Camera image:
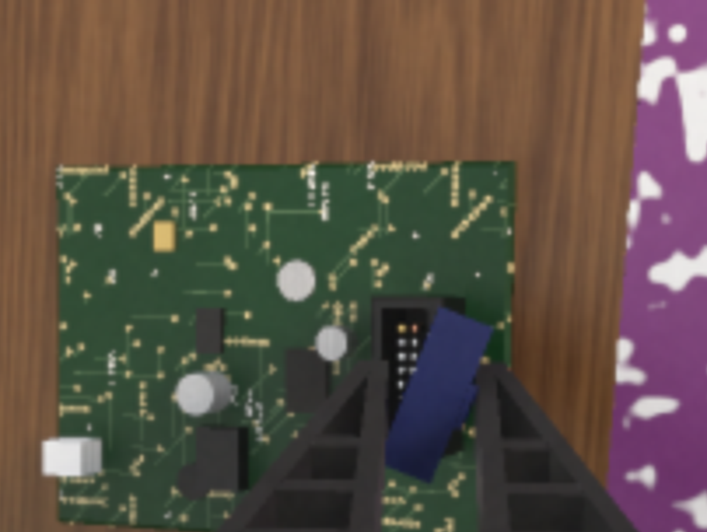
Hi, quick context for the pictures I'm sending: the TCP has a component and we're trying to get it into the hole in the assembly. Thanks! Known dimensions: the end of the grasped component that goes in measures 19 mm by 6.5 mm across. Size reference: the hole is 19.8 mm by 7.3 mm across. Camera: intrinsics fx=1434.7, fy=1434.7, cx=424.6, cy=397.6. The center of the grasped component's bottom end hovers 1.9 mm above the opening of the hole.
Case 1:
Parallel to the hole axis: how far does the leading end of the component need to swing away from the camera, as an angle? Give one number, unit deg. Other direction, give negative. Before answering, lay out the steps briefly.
Leading end at (434, 379)
20 mm back along its center line: (435, 390)
If it were straight, that would be at (387, 388)
The difference has a component of 44.0 px towards the camera
At about 7.42 px/mm, that's 44.0 / 7.42 = 5.9 mm
Its tail end leans asin(5.9 / 20) = 17° that way, so its leading end points away from the camera
Final answer: -17
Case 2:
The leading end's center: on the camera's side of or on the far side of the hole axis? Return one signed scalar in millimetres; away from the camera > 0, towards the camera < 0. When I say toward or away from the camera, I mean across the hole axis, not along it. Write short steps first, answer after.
Leading end at (434, 379), hole at (404, 377)
Gap along the axis ≈ 1.9 mm
Pushed straight in, it lands at (438, 378)
Its miss has a component of 34.0 px towards the camera
Scale that way ≈ 6.64 px/mm
Offset = 34.0 / 6.64 = 5.1 mm
Final answer: -5.1
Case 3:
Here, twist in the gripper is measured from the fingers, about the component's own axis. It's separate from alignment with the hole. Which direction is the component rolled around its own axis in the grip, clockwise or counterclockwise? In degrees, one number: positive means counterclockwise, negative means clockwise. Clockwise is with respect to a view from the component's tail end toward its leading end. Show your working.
Across its leading end, its midline runs from (413, 371) to (456, 388)
Square in the fingers, that would run from (411, 379) to (457, 380)
So it's rolled about 21° clockwise
Final answer: -21
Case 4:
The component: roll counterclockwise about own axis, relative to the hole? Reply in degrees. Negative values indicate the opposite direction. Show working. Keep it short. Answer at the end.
Across its leading end, its midline runs from (413, 371) to (456, 388)
Matched to the hole, that would run from (411, 379) to (457, 380)
So it's rolled about 21° clockwise
Final answer: -21
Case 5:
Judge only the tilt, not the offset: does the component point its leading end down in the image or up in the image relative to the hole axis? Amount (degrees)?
4° up
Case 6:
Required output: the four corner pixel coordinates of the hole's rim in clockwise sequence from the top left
(381, 307), (429, 308), (427, 447), (379, 444)
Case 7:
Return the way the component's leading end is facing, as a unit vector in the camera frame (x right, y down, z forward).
[0.01, -0.08, 1.00]
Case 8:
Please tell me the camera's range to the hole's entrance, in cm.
20.6 cm
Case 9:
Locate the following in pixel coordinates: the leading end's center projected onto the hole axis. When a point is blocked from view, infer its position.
(399, 378)
